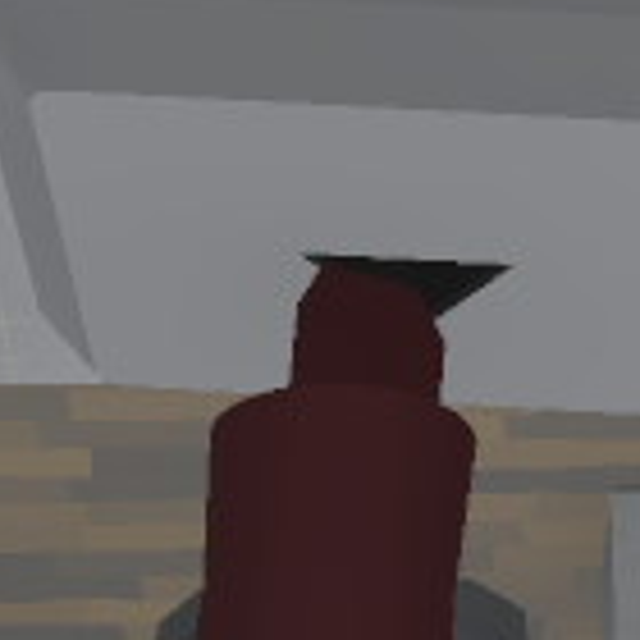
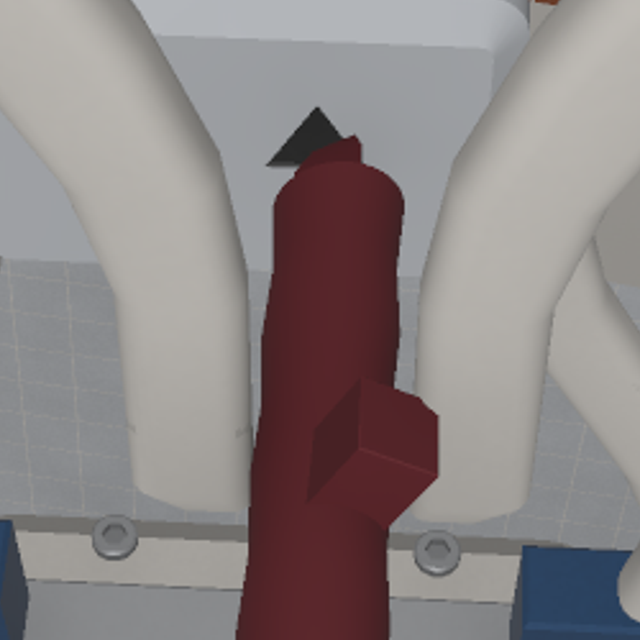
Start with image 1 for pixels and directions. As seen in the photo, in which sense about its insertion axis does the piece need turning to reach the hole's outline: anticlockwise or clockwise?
anticlockwise

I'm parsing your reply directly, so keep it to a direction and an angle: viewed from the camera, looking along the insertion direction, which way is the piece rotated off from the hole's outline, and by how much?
clockwise 27°

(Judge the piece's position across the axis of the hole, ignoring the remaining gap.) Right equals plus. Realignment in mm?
1.5 mm

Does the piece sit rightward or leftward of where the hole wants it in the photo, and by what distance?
Leftward, 1.5 mm

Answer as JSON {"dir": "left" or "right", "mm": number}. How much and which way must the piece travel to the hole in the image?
{"dir": "right", "mm": 1.5}
